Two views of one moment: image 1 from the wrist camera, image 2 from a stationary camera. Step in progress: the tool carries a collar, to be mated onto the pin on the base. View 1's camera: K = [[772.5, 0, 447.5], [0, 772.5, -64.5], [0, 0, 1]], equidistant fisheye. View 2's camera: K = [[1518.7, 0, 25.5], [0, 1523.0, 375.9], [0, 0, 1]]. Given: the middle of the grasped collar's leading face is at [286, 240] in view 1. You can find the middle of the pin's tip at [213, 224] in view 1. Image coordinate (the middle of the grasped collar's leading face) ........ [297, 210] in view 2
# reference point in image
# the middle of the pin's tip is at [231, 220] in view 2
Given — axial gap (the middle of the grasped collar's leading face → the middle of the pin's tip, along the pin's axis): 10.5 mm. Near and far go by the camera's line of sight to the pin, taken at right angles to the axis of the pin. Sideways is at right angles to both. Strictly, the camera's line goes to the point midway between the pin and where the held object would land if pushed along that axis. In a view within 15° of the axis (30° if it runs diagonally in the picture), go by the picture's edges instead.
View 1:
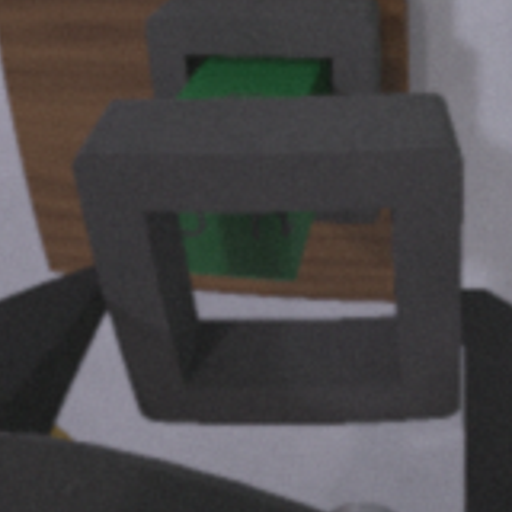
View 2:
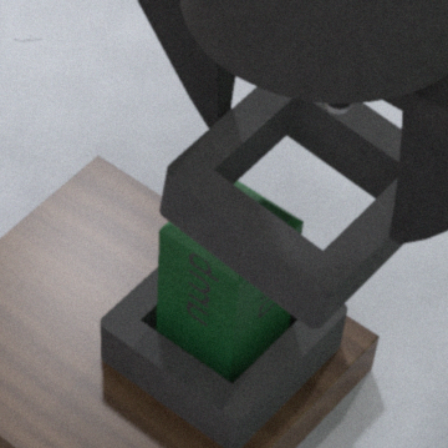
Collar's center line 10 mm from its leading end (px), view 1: [282, 281]
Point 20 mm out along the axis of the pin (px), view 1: [178, 297]
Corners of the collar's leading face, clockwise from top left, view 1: [104, 97], [447, 90], [446, 347], [160, 353]
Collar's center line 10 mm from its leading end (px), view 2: [305, 185]
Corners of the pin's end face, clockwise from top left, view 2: [170, 223], [225, 174], [292, 216], [238, 268]
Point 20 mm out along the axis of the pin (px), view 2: [236, 164]
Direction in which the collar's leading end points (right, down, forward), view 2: [-0.03, 0.49, 0.87]
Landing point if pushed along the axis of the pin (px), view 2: [293, 238]
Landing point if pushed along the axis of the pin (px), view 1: [298, 204]
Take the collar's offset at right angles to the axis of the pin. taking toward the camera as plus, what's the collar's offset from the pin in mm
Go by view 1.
+11 mm
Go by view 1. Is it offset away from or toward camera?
Toward
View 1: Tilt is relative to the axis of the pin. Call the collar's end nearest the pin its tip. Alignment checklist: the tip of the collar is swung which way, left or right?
left
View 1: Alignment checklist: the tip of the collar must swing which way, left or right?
right
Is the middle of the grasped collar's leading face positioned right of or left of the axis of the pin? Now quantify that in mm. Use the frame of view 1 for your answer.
12 mm right
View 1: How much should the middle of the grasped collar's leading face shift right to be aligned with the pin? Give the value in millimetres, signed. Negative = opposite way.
-12
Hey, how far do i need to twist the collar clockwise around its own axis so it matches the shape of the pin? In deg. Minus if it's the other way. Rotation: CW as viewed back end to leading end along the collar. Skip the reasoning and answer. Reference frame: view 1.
0
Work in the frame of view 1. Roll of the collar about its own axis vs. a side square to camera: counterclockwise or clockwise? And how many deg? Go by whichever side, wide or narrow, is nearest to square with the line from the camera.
10 degrees counterclockwise
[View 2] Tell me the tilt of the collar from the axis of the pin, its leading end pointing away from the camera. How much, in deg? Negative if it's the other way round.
5
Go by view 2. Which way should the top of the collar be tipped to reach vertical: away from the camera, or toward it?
away
